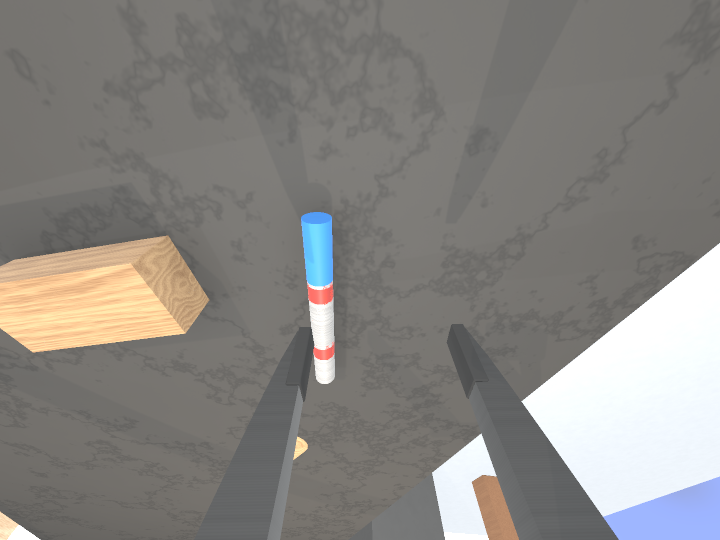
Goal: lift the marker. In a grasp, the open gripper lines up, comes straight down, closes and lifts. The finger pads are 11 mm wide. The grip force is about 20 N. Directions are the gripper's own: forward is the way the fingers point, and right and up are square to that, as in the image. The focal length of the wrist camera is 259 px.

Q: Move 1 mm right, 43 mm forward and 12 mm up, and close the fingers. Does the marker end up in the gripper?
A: No.

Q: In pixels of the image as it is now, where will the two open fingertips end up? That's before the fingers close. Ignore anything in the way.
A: (321, 269) and (432, 267)

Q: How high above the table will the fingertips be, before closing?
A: 4 mm

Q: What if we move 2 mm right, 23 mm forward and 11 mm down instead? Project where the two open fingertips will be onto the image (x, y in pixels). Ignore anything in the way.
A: (323, 318) and (436, 315)

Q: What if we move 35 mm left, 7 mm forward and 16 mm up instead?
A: (240, 304) and (379, 301)
